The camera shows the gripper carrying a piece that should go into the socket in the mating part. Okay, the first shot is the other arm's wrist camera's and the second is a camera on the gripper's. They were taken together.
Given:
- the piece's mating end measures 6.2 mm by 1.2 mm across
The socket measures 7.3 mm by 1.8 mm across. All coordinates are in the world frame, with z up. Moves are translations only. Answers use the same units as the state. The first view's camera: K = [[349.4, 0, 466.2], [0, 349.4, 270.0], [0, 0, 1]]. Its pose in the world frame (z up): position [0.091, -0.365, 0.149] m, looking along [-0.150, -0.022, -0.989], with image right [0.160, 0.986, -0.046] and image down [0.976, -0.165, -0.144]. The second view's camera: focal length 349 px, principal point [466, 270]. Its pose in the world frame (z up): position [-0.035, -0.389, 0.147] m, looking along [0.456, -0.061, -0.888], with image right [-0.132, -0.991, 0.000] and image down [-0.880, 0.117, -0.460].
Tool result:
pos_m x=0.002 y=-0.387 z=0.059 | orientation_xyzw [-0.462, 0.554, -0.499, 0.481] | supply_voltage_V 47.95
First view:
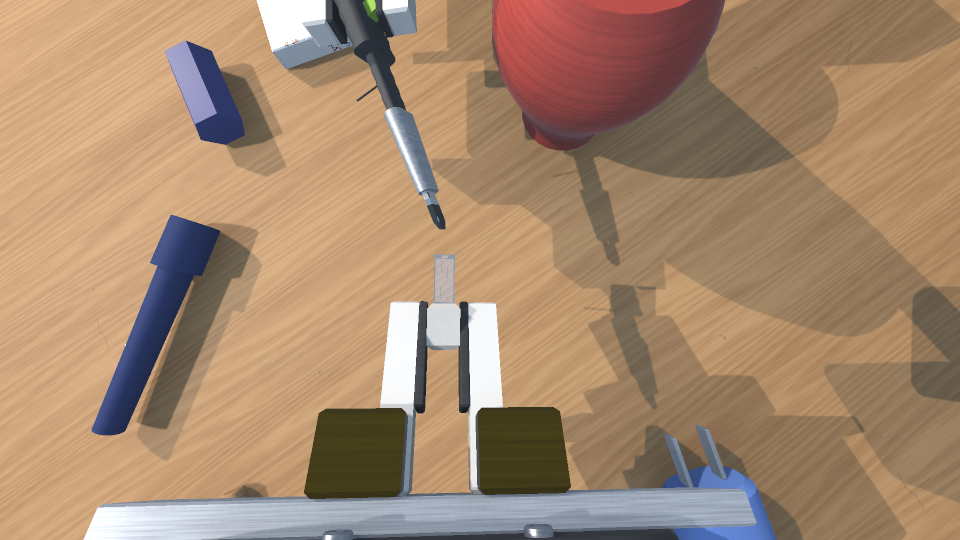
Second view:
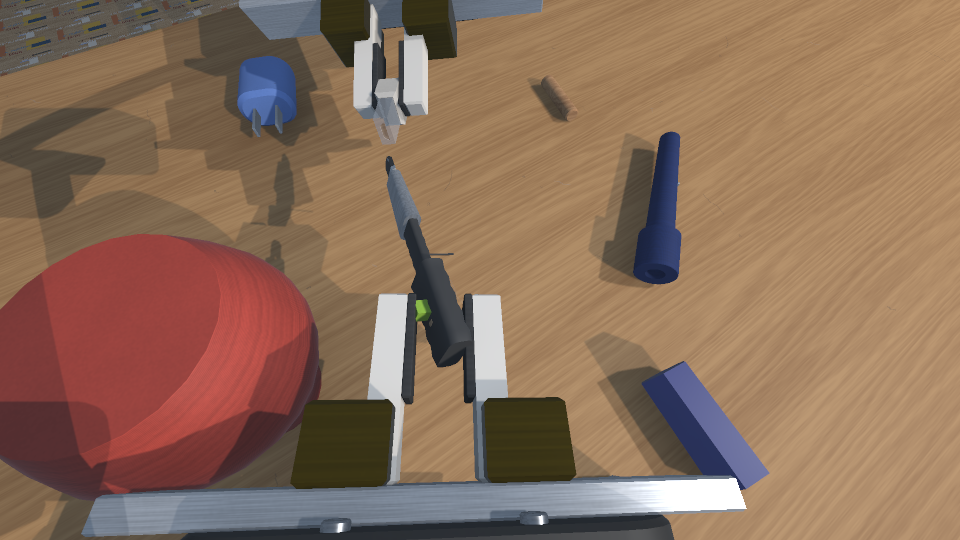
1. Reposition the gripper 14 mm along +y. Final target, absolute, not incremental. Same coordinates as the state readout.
x=0.002 y=-0.373 z=0.059

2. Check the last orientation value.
[-0.462, 0.554, -0.499, 0.481]

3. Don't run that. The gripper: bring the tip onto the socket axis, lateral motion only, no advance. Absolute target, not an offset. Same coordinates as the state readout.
x=0.003 y=-0.386 z=0.064
